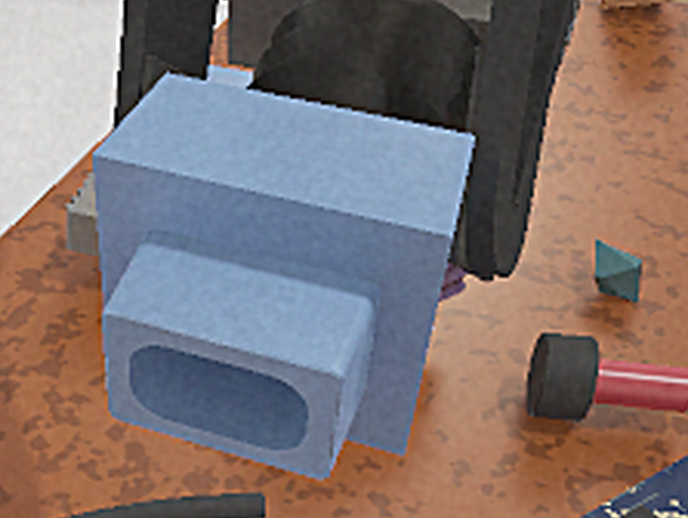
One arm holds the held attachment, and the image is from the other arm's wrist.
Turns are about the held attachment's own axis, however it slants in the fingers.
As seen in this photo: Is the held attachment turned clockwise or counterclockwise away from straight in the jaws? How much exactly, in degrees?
15° clockwise
